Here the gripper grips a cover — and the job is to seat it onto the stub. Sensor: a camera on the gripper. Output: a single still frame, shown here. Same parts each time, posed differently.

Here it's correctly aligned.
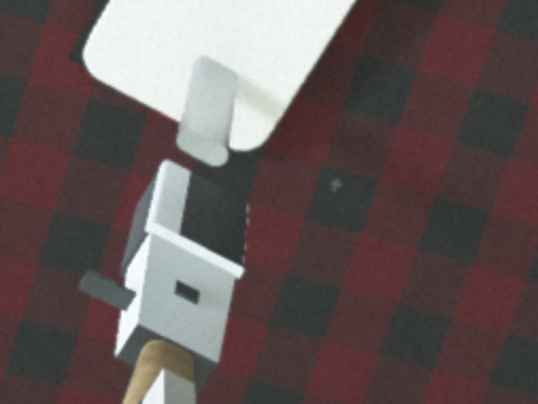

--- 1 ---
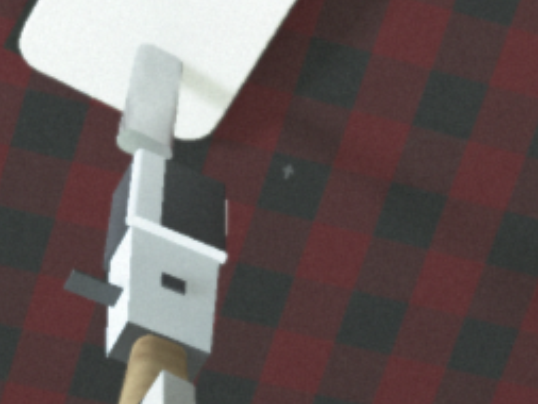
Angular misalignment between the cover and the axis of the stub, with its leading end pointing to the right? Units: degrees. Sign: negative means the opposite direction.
-2

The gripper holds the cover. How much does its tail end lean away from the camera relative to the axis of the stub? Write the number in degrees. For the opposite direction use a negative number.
-1
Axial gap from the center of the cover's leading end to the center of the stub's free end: 9.5 mm

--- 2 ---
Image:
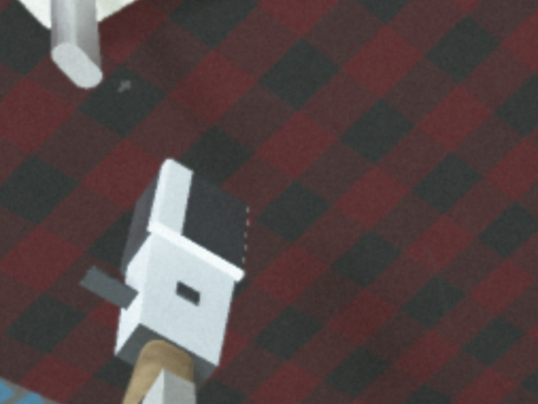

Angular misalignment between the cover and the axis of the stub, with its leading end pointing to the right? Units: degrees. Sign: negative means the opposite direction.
10

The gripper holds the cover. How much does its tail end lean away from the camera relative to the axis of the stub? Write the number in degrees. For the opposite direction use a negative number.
-16
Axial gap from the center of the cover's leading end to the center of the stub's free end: 4.9 mm

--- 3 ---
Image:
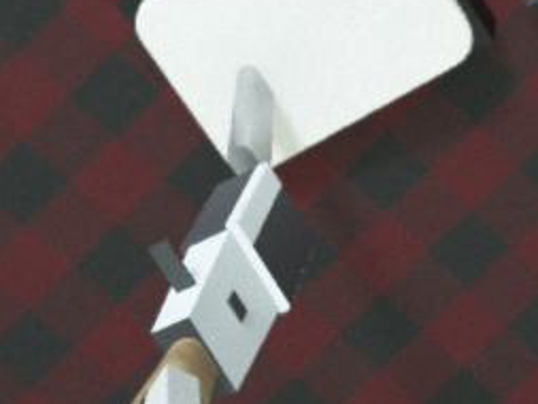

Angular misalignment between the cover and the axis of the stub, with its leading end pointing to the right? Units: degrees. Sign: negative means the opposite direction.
12

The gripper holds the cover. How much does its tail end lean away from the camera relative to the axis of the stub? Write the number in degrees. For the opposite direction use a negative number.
-1
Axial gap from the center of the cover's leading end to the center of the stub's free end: 8.4 mm

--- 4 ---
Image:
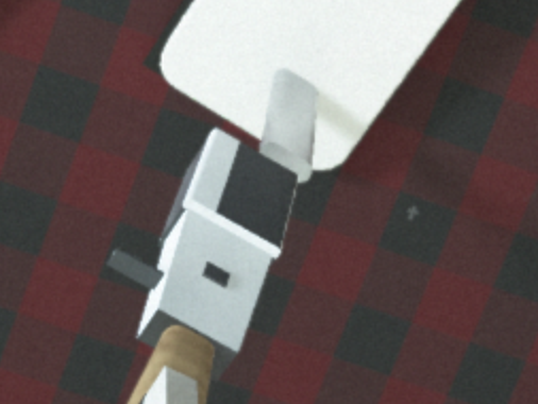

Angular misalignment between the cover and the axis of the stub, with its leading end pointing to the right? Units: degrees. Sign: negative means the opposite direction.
4

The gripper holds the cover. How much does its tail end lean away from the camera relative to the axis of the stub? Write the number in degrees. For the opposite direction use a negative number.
8
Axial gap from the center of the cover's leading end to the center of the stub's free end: 11.0 mm

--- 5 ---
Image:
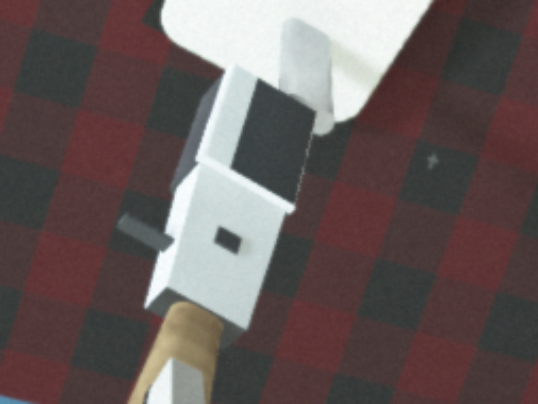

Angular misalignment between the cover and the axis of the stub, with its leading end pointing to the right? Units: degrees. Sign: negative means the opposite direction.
9

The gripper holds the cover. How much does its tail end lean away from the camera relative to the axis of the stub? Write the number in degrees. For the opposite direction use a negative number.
19
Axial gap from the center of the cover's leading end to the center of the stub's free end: 4.4 mm
